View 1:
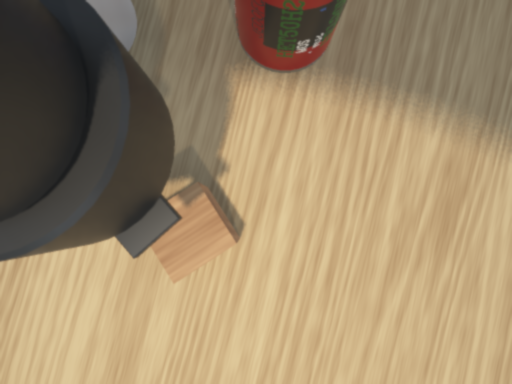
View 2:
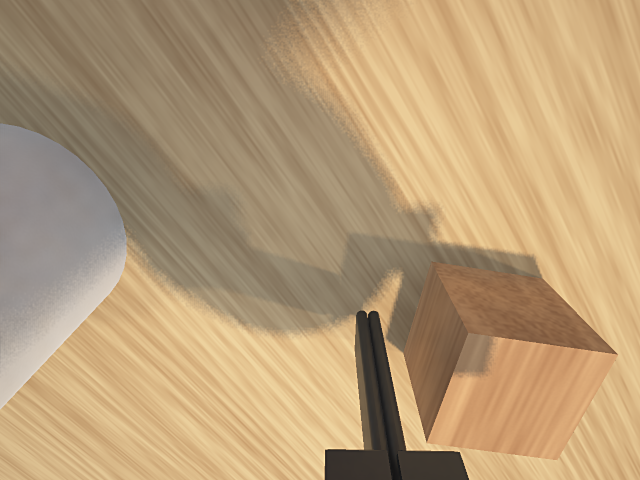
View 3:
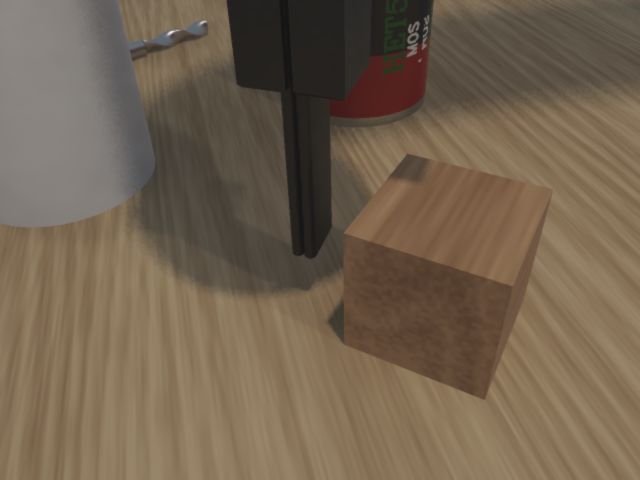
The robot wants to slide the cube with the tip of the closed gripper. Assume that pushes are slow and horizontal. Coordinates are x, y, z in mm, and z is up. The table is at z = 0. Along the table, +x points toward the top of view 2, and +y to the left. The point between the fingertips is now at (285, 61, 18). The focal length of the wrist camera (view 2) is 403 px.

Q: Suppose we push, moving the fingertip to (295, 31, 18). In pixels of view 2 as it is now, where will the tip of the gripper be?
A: (450, 308)

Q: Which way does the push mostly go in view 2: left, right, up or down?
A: right

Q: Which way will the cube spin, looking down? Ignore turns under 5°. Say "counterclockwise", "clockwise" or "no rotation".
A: clockwise

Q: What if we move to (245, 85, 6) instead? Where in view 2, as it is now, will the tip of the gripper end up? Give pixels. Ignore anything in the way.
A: (303, 387)

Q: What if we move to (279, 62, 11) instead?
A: (359, 331)
